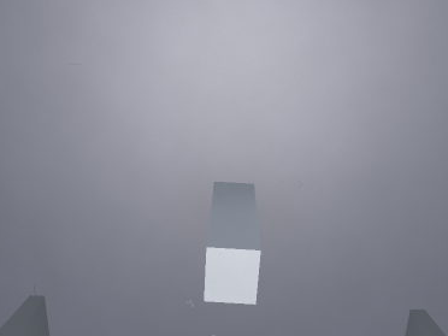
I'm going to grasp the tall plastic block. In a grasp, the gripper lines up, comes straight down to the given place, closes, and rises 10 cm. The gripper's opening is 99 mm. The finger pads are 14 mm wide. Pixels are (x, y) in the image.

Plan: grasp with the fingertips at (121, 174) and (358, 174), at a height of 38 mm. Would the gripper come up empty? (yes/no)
yes
